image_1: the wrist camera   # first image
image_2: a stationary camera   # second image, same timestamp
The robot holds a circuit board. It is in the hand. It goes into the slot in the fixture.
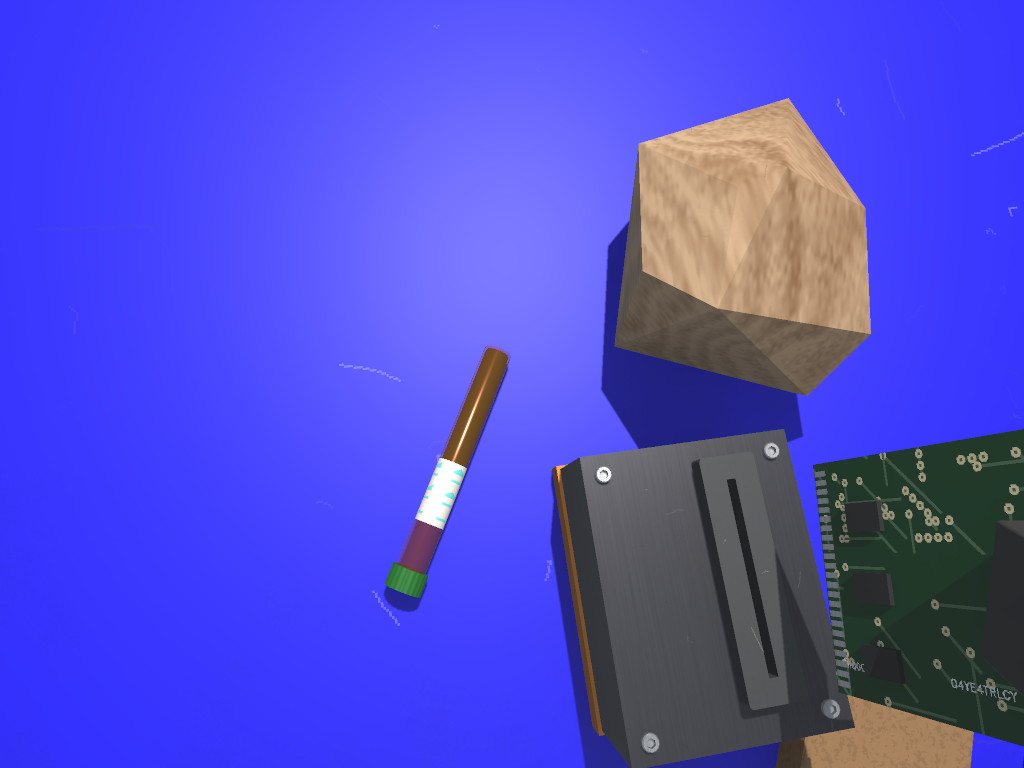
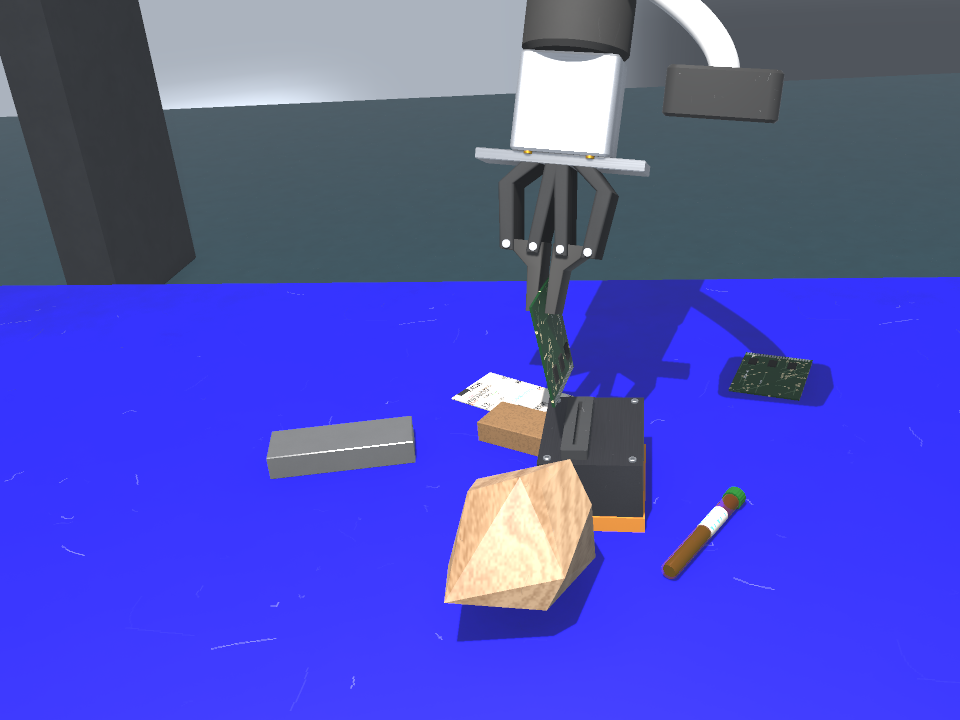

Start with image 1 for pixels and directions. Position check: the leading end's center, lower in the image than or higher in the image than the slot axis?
higher
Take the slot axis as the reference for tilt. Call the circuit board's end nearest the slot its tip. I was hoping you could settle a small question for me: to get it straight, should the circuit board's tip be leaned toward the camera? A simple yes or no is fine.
No
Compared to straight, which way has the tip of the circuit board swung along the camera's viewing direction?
Toward the camera
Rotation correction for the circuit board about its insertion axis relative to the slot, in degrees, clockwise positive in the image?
-8
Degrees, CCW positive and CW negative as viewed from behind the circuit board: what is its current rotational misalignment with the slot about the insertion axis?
-8°
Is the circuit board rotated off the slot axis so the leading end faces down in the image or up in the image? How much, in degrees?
2° down
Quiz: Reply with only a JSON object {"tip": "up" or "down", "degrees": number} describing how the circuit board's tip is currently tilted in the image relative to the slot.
{"tip": "down", "degrees": 2}
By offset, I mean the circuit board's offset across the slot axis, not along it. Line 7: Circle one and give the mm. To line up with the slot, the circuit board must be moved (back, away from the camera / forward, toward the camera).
Forward, toward the camera, 6.9 mm
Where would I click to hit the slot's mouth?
(751, 575)
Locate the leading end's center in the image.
(827, 573)
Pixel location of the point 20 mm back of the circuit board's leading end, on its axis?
(897, 578)
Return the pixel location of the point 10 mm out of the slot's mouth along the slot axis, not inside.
(769, 577)
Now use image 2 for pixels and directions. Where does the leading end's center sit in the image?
(563, 386)
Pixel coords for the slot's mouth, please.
(577, 422)
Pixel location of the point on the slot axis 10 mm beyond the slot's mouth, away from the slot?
(577, 407)
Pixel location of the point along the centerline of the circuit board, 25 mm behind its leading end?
(554, 348)
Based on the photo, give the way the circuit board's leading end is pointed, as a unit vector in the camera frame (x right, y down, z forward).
[0.23, 0.88, 0.40]
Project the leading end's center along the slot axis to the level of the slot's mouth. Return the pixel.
(565, 422)
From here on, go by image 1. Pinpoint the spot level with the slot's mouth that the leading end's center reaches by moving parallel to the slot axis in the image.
(778, 568)
